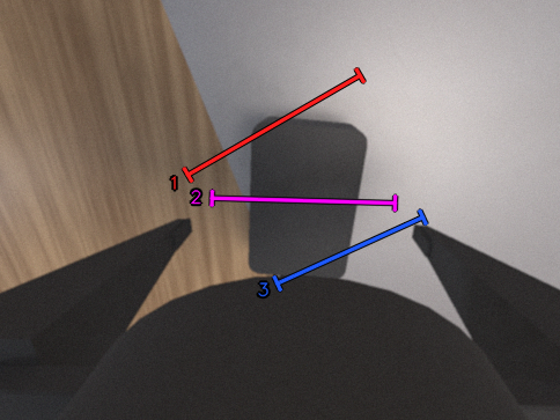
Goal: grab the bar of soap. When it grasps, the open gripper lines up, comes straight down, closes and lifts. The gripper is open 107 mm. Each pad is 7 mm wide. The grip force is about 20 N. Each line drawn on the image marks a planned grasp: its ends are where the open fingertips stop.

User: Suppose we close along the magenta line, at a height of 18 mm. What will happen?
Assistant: It's held firmly, and lifts cleanly.
